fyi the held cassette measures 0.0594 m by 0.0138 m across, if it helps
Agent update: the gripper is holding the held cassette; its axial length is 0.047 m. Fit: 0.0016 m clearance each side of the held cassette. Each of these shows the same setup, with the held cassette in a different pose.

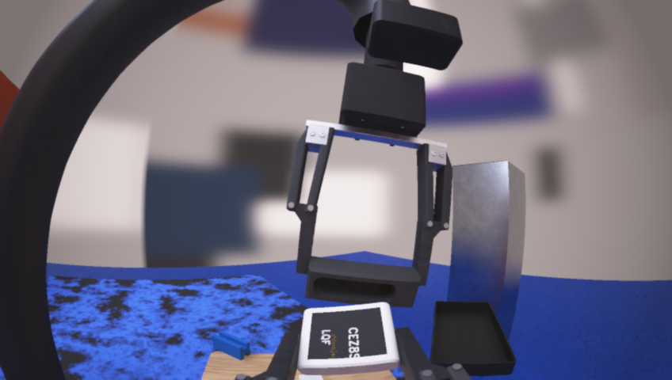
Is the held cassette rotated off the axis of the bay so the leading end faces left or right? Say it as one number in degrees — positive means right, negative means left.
2
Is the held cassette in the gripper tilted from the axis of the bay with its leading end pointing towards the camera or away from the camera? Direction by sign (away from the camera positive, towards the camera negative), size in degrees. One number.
-14
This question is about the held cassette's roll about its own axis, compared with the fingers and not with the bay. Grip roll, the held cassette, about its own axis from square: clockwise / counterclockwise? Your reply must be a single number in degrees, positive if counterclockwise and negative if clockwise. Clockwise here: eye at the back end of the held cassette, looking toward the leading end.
5
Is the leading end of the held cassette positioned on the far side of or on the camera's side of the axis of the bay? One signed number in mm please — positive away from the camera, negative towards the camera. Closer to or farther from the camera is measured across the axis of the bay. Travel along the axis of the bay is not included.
6.1
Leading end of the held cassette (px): (346, 311)
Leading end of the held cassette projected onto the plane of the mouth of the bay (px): (346, 298)

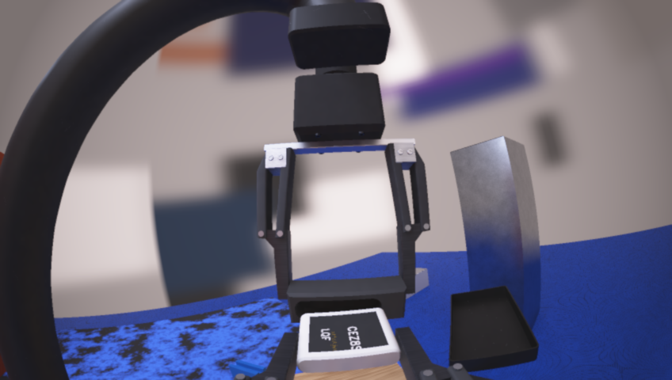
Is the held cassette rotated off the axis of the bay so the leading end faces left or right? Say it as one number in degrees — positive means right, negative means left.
-4
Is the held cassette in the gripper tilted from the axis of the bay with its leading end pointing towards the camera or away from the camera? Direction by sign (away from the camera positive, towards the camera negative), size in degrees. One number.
1
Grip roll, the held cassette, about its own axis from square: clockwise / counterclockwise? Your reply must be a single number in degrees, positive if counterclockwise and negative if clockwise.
0
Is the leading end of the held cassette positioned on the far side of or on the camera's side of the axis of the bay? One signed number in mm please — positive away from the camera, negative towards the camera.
4.6
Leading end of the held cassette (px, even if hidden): (342, 318)
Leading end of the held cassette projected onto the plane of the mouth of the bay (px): (342, 314)

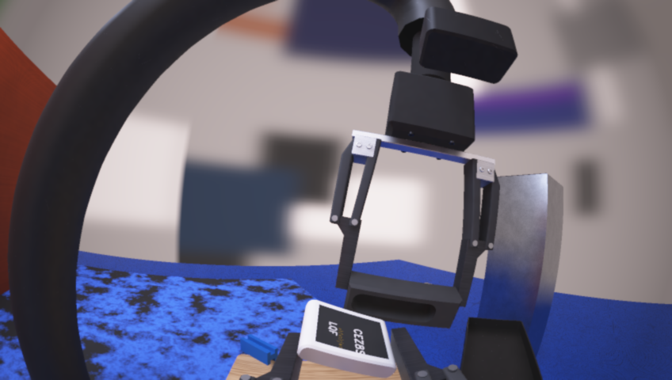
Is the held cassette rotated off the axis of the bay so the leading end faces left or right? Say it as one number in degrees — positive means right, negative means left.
-9
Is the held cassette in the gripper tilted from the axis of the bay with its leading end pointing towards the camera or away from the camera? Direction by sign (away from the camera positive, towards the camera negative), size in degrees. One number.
-1
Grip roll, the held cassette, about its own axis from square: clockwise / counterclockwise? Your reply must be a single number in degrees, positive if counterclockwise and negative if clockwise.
-25
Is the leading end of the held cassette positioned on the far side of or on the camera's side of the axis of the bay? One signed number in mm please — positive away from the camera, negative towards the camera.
3.9
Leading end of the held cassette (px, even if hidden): (346, 316)
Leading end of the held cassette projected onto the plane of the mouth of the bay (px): (347, 311)

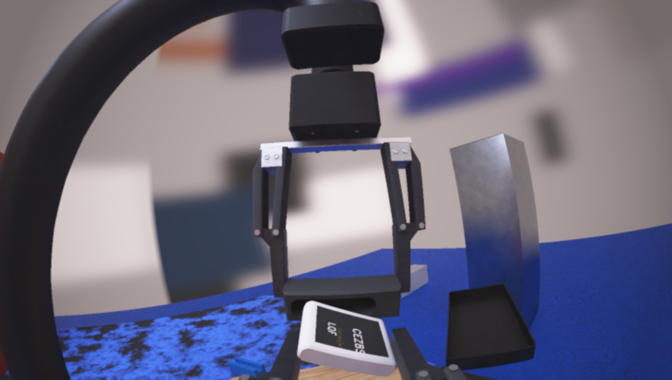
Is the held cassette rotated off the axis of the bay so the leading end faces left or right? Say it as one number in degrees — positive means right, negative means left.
-2
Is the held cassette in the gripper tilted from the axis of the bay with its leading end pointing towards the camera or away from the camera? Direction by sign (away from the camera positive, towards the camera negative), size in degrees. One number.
0
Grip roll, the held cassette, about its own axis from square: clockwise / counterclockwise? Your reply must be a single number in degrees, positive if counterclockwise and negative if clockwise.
-24
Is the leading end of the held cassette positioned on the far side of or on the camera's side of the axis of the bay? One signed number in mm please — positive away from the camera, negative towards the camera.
4.0
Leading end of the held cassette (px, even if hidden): (344, 317)
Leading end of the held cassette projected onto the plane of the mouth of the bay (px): (344, 312)

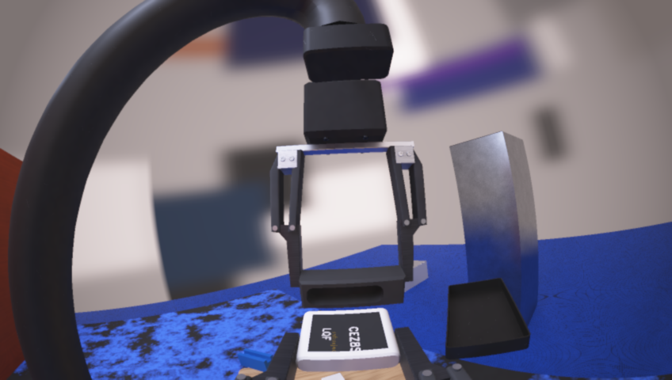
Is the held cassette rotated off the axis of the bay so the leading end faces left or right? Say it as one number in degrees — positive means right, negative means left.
0
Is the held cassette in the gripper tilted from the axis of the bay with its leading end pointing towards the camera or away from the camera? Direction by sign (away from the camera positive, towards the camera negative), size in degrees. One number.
0
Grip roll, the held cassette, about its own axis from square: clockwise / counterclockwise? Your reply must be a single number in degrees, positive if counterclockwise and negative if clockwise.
0
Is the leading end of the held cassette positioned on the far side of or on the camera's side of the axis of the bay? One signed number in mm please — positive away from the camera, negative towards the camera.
0.0
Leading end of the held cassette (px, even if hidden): (346, 316)
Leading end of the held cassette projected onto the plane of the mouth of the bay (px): (344, 295)

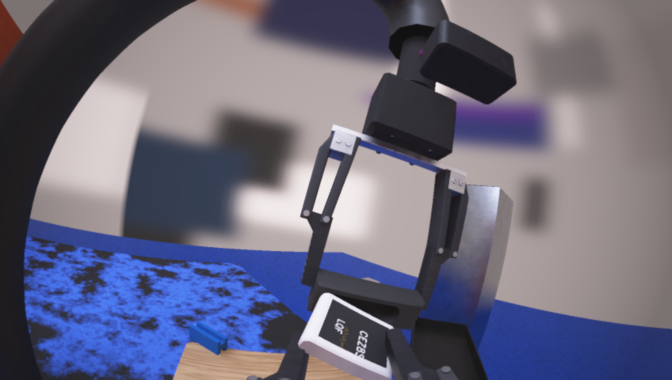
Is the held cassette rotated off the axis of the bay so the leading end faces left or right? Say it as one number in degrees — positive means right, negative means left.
14
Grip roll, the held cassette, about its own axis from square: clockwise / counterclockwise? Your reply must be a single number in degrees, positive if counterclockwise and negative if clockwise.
-32
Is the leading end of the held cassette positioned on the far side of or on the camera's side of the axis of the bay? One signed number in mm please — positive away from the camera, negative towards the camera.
0.6
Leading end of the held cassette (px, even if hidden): (357, 315)
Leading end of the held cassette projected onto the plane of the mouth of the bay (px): (356, 310)

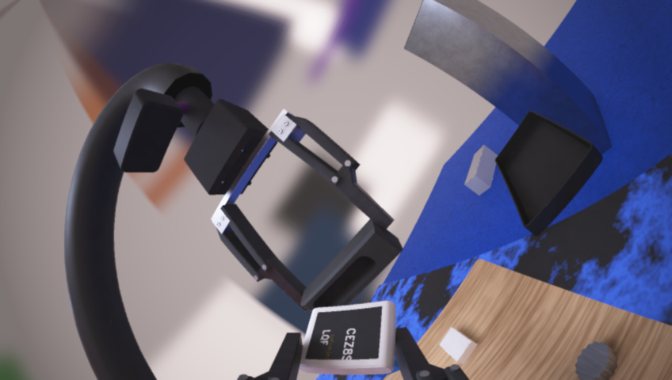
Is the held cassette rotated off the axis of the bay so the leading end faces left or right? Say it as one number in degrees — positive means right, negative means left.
8
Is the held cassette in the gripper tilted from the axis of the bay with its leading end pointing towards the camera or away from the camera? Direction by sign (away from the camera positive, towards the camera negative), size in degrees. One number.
-16
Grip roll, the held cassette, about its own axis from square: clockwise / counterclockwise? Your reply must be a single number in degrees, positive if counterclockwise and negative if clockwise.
20
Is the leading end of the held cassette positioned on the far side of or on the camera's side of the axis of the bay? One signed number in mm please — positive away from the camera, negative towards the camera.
6.8
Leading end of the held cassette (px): (353, 309)
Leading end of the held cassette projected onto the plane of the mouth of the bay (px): (352, 294)

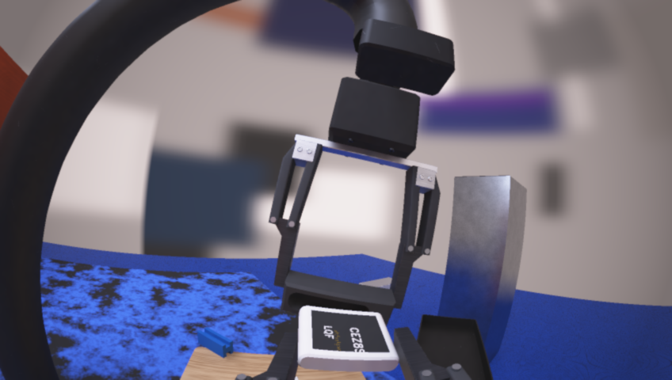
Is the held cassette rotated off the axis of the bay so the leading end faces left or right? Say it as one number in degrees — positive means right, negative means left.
-7
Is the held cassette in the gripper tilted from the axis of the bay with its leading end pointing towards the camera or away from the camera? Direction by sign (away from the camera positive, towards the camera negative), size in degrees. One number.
-2
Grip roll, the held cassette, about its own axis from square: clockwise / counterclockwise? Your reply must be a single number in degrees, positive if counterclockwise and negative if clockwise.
-15
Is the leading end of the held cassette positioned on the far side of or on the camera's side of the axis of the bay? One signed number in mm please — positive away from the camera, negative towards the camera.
-2.8
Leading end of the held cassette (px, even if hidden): (341, 316)
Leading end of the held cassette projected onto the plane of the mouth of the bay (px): (341, 306)
